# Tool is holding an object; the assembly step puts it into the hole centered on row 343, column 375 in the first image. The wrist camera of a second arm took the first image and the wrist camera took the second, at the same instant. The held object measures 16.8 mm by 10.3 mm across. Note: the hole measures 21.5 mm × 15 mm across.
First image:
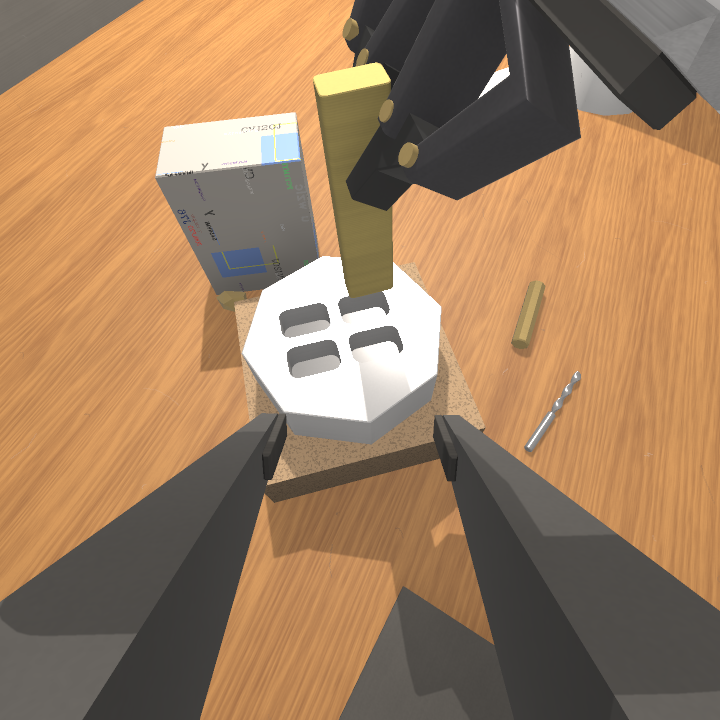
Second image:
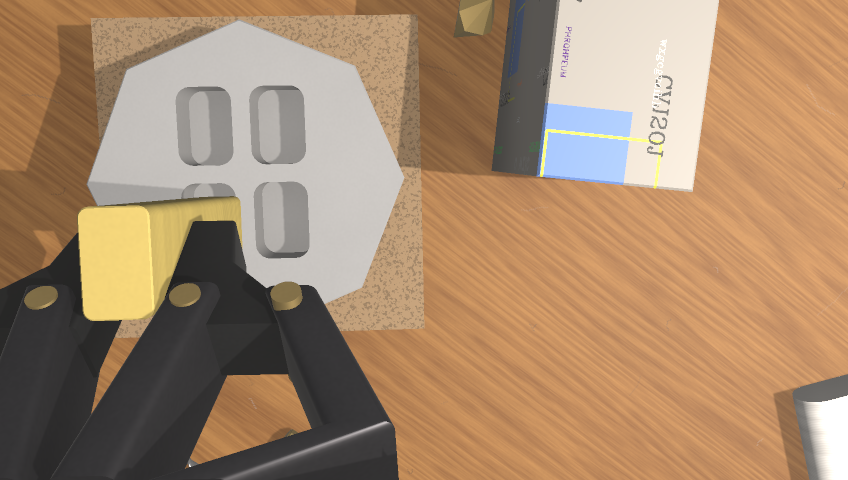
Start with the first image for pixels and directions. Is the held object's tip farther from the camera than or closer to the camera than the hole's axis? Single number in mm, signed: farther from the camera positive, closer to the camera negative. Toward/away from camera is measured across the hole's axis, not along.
9.2
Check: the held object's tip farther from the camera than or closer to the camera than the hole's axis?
farther
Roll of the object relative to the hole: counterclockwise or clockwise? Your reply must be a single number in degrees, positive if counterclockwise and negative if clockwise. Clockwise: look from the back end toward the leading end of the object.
0
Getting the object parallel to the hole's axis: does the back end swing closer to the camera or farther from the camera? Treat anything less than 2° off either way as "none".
none
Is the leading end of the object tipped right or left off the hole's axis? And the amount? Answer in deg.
2° right
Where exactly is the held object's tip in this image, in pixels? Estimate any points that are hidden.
(368, 283)
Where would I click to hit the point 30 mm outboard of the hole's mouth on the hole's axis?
(375, 298)
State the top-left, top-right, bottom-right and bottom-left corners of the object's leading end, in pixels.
(343, 279), (386, 268), (394, 288), (350, 299)
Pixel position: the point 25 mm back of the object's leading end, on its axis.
(364, 231)
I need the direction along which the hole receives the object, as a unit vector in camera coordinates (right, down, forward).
[0.04, 0.50, 0.87]
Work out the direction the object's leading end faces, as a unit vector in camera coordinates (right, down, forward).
[0.08, 0.51, 0.86]
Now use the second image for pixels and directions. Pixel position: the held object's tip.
(220, 231)
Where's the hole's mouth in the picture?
(209, 221)
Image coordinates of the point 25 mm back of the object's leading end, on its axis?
(194, 239)
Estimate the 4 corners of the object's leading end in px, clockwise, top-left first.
(197, 196), (240, 195), (243, 264), (200, 265)
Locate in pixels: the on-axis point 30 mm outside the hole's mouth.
(177, 232)
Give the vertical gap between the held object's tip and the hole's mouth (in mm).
27.2
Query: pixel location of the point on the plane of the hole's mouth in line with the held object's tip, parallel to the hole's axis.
(244, 221)
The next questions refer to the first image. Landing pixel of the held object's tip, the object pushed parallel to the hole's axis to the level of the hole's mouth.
(370, 325)
